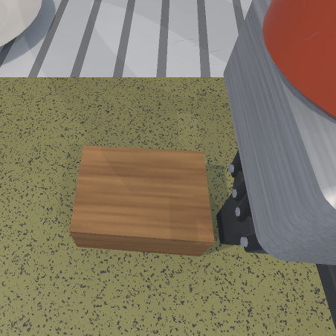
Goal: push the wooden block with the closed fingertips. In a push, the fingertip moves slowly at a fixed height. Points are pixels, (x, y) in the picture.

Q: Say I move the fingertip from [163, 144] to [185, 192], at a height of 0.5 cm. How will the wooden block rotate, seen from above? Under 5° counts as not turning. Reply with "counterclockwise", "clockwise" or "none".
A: clockwise
